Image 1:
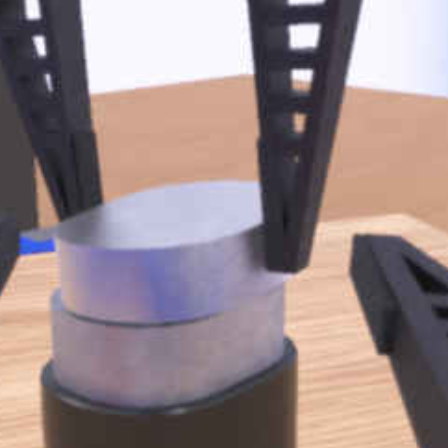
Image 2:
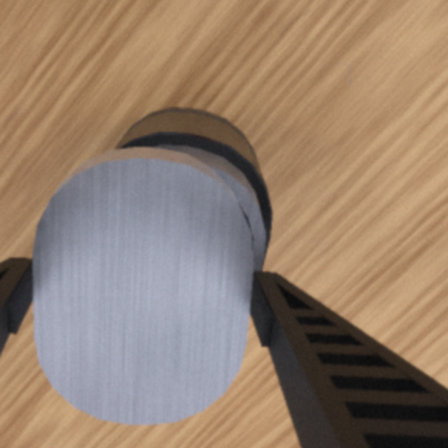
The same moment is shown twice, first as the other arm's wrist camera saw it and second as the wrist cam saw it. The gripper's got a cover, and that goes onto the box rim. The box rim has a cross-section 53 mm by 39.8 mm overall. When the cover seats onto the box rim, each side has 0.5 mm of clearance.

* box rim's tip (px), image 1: (170, 286)
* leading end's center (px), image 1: (188, 277)
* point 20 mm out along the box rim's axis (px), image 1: (167, 195)
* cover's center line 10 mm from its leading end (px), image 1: (184, 232)
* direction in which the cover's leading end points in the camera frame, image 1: [0.08, 0.96, 0.25]
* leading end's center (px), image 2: (143, 276)
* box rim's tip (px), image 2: (167, 276)
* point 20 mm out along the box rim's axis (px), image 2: (161, 311)
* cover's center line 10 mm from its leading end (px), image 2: (142, 292)
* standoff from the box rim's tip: 2.8 mm
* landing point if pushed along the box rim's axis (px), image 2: (144, 272)
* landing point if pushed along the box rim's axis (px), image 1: (188, 290)
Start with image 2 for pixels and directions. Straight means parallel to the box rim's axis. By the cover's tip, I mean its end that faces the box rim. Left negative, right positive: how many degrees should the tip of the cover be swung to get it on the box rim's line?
4°
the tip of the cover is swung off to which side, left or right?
left
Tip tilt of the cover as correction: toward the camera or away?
As correction, the tip should be tilted 2° toward the camera.
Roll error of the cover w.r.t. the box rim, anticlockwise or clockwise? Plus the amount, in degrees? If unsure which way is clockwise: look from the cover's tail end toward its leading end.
anticlockwise, 9 degrees
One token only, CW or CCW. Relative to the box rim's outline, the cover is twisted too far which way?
CCW
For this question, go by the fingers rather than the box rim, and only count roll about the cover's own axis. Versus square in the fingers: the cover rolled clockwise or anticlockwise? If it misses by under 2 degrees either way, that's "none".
none
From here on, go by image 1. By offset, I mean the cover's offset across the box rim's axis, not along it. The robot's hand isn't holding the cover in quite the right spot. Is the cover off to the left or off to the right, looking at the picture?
It's off to the right.
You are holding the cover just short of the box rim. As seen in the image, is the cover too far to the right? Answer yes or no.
Yes
